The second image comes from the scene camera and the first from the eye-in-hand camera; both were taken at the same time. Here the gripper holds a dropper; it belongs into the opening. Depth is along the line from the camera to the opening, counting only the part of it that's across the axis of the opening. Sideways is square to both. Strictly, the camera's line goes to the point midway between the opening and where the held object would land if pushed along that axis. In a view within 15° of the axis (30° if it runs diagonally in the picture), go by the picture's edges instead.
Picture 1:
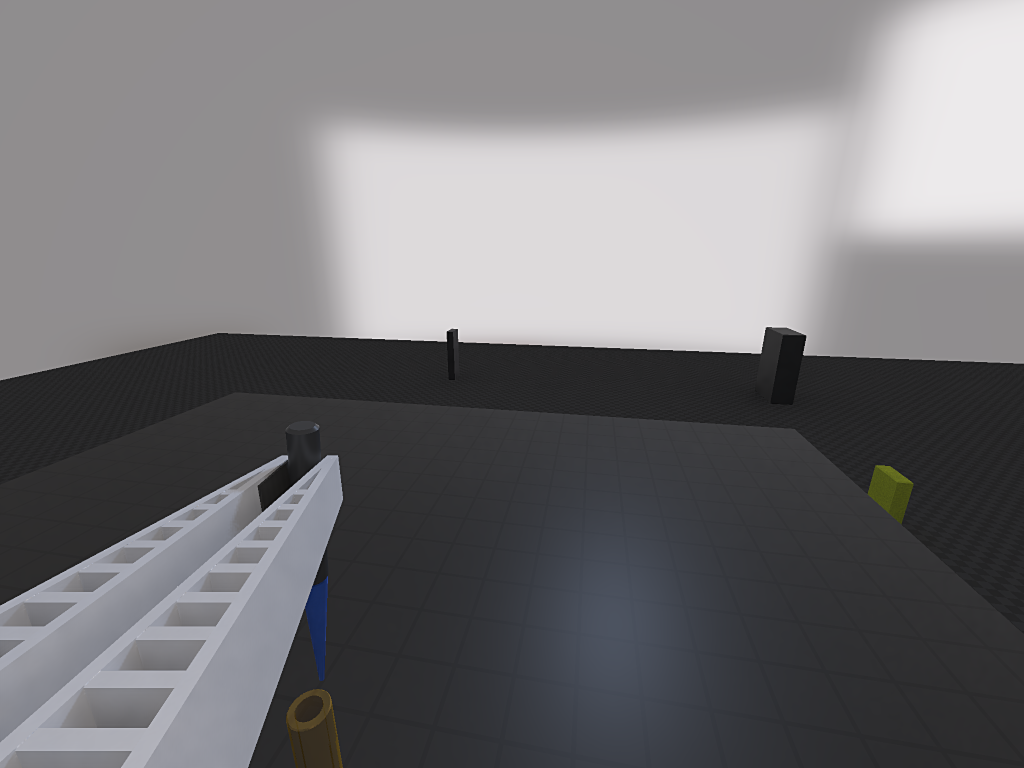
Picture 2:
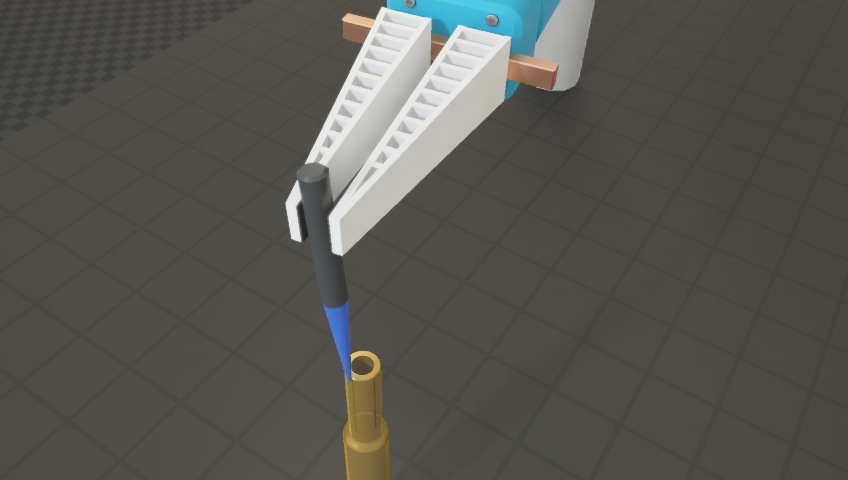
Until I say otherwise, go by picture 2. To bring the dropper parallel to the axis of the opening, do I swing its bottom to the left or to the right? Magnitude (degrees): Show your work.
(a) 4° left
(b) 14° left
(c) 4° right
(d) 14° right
Bottom at [349, 379]
50 mm back along its center line: [333, 290]
If it were straight, that would be at [343, 294]
The difference has a component of 9.3 px to the left
At about 3.0 px/mm, that's 9.3 / 3.0 = 3.1 mm
Its top leans asin(3.1 / 50) = 4° that way, so its bottom points to the right
Final answer: a

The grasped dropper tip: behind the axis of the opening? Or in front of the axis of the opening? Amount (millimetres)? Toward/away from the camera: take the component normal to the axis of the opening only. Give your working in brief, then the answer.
Picture 2: bottom at [349, 379], opening at [362, 365]
Picture 1: bottom at [321, 678], opening at [308, 708]
Let g be the gap along the axis, d the offset away from picture 2's camera, and s the offset to the right in picture 2
s ≈ -5.3 mm
In picture 2 it looks -5.1 mm out along the axis: 0.58 g + 0.81 d + 0.01 s = -5.1
In picture 1 it looks 6.9 mm out along the axis: 0.65 g - 0.76 d + 0.04 s = 6.9
Solving: g = 2.0 mm, d = -7.7 mm
Final answer: 7.7 mm in front

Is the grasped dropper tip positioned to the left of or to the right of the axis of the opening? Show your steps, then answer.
Bottom at [349, 379], opening at [362, 365]
Gap along the axis ≈ 2.0 mm
Pushed straight in, it lands at [349, 382]
Its miss has a component of 13.8 px to the left
Scale that way ≈ 2.59 px/mm
Offset = 13.8 / 2.59 = 5.3 mm
Final answer: left

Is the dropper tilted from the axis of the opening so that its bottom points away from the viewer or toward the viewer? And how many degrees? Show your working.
If it were straight, the dropper would be seen about 34° from end-on
It's seen about 37° from end-on
Its top leans 37 - 34 = 3° away from the viewer, so its bottom points toward the viewer
Final answer: 3° toward
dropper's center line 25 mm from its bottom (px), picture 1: [317, 625]
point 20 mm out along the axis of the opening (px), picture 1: [300, 664]
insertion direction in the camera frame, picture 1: [0.00, 0.96, 0.29]
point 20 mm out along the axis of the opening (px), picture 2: [360, 333]
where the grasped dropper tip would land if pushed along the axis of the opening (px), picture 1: [322, 683]

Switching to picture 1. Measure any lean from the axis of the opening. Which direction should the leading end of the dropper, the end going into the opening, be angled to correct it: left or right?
right

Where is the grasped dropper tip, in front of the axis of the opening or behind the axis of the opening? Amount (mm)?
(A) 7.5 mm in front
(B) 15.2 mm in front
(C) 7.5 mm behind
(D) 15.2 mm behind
C

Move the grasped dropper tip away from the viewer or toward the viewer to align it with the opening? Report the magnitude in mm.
7.5 mm toward
